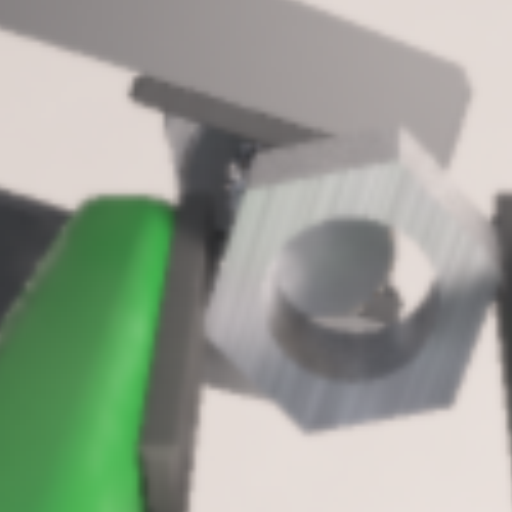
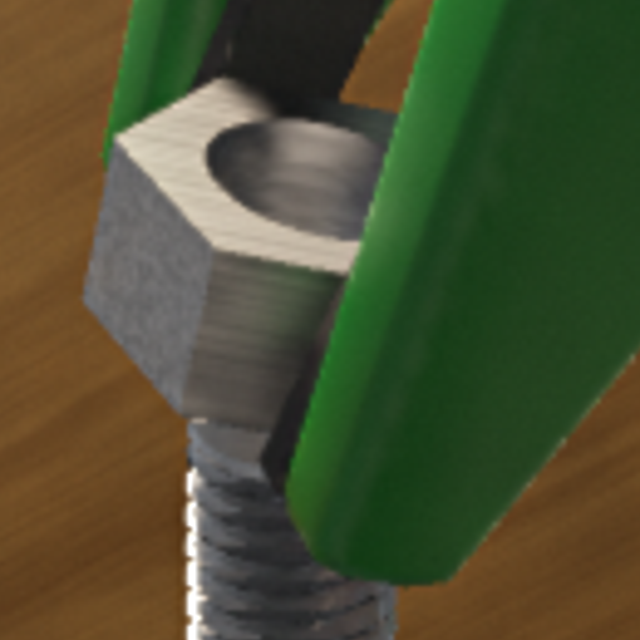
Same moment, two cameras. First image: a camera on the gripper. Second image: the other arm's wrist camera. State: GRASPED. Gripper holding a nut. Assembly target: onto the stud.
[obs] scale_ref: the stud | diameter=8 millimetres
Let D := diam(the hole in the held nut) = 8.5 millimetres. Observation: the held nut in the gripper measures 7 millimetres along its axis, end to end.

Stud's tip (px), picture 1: (325, 248)
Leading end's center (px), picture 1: (355, 254)
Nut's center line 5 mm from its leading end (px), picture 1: (352, 288)
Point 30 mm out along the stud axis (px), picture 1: (405, 368)
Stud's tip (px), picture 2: (293, 421)
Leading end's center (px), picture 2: (281, 346)
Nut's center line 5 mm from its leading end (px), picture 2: (312, 225)
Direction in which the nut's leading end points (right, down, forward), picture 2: [-0.22, 0.75, 0.62]
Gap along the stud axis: 2.4 mm
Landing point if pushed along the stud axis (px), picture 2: (282, 405)
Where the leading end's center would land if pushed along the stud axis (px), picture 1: (350, 248)
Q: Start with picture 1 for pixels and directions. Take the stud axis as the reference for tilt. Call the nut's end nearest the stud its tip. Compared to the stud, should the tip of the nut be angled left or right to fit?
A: Left.
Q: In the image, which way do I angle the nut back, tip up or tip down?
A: Tip down
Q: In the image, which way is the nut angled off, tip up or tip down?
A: Tip up
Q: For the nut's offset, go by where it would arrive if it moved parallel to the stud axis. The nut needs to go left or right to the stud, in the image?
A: Left
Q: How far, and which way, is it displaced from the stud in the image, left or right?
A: 1.3 mm right
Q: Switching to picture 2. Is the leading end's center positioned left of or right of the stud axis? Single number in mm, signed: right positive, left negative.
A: -0.4
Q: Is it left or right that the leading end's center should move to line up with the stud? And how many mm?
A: 0.4 mm right
